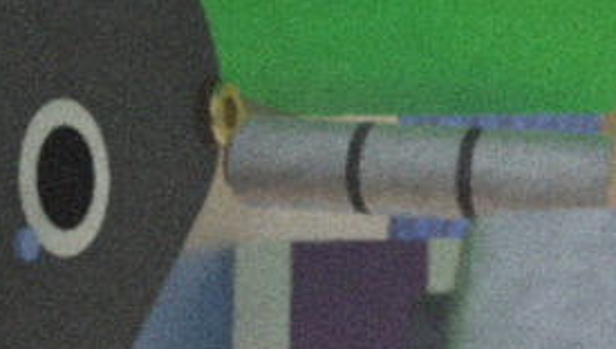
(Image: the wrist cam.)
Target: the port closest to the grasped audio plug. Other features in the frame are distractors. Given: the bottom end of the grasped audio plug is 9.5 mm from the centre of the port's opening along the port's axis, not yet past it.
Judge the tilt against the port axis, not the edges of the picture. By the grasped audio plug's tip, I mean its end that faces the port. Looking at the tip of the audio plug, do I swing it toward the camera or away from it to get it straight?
Toward
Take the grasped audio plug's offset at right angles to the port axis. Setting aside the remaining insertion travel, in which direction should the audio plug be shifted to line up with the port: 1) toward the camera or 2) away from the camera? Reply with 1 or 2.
1
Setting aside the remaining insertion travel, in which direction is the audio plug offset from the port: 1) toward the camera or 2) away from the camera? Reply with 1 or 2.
2
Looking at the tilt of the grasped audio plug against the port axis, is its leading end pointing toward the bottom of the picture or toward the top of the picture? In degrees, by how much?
4° up
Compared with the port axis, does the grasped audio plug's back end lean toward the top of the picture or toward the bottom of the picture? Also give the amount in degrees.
4° down
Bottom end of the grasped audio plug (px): (238, 160)
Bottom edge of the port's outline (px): (67, 231)
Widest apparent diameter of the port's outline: 107 px
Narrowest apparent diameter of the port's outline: 60 px
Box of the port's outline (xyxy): [34, 124, 95, 231]
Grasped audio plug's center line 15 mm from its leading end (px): (449, 172)
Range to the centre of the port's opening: 9.3 cm
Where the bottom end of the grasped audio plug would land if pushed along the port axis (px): (102, 162)
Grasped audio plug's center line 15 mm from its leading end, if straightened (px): (455, 156)
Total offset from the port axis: 4.6 mm
